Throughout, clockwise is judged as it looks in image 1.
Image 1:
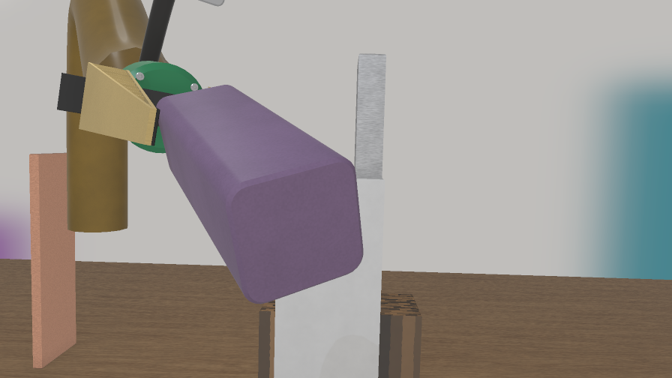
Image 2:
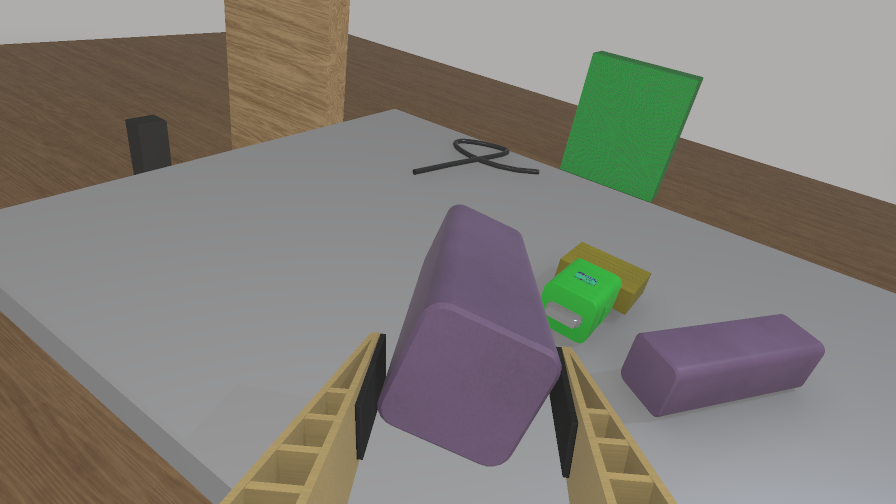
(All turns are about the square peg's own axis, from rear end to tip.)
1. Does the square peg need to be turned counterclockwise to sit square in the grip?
No
